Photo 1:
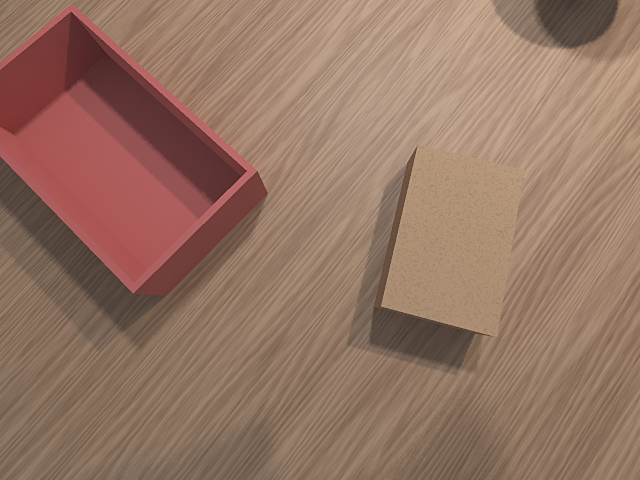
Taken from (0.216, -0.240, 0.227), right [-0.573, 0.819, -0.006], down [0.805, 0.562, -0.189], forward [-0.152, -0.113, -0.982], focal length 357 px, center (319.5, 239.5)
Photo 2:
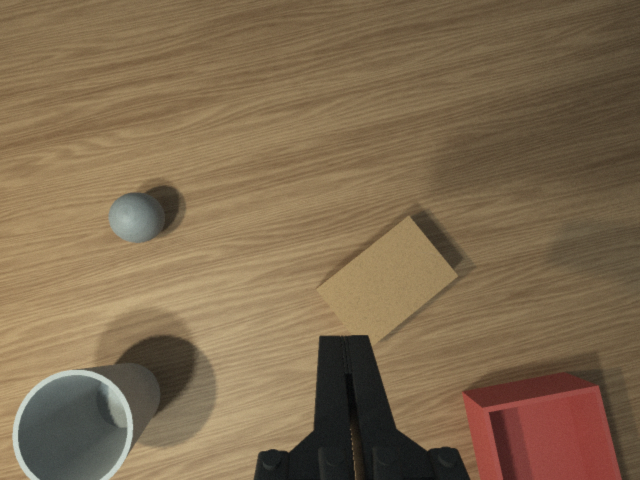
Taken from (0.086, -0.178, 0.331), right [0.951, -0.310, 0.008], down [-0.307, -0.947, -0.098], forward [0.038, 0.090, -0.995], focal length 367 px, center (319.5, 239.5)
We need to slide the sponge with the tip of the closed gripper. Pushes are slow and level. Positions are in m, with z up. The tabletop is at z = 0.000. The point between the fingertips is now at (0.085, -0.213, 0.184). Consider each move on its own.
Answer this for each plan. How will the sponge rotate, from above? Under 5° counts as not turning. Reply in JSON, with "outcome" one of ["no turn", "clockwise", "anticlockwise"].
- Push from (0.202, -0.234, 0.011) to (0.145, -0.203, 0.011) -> {"outcome": "anticlockwise"}
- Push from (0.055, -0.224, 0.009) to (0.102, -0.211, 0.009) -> {"outcome": "no turn"}
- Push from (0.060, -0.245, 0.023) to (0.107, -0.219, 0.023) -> {"outcome": "no turn"}
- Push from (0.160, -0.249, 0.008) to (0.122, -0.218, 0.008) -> {"outcome": "clockwise"}
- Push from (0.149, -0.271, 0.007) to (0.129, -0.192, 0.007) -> {"outcome": "clockwise"}
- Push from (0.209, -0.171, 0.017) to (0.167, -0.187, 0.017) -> {"outcome": "no turn"}
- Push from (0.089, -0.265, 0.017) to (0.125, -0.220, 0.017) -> {"outcome": "no turn"}
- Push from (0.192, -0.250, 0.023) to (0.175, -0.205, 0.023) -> {"outcome": "anticlockwise"}
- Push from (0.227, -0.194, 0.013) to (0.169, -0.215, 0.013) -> {"outcome": "clockwise"}
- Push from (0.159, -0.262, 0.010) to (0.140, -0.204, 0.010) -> {"outcome": "no turn"}
